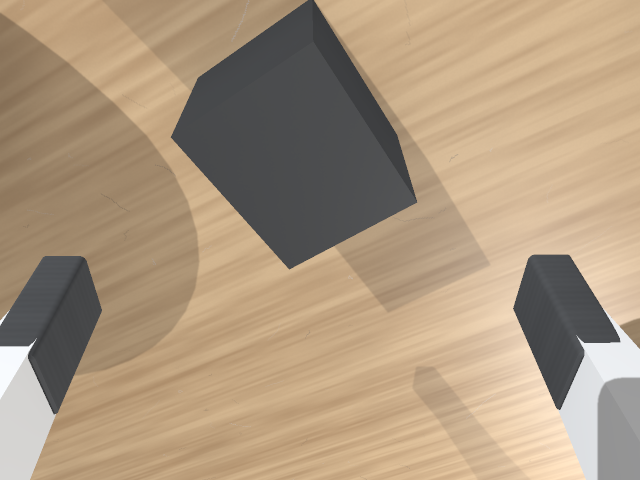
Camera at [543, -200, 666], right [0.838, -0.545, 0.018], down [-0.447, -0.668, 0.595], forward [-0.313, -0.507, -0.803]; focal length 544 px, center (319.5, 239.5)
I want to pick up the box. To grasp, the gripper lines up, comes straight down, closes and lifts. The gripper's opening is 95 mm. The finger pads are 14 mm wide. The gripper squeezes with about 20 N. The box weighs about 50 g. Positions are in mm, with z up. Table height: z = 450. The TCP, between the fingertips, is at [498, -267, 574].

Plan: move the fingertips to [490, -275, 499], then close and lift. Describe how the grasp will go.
It's held firmly, and lifts cleanly.
